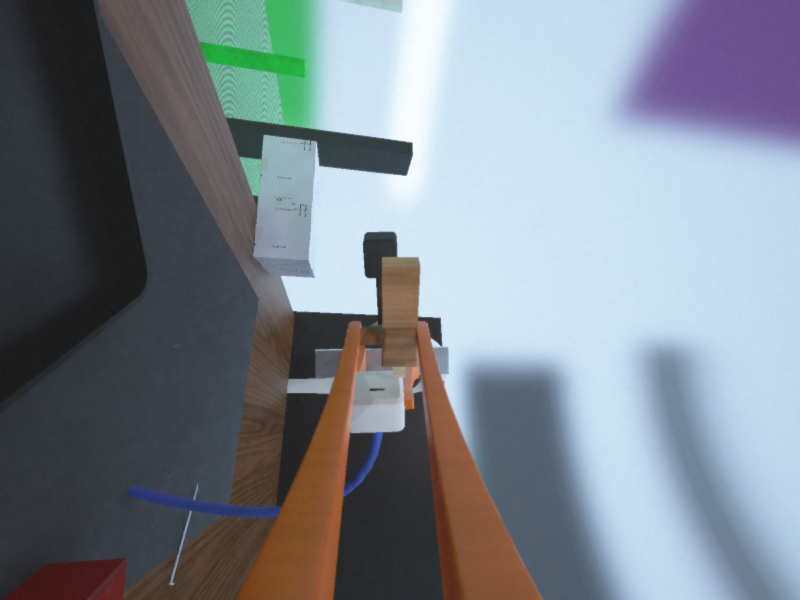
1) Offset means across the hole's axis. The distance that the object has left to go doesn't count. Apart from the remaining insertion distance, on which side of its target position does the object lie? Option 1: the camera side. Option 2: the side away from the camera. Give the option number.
2
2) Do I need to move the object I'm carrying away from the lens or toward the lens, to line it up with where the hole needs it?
I need to move it toward the lens.
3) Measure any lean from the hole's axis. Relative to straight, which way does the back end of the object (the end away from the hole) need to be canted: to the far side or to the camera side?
Far side
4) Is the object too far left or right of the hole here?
right
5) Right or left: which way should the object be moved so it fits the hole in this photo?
left
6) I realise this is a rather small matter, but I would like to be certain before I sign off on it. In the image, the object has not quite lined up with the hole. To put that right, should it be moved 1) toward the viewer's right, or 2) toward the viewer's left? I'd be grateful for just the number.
2
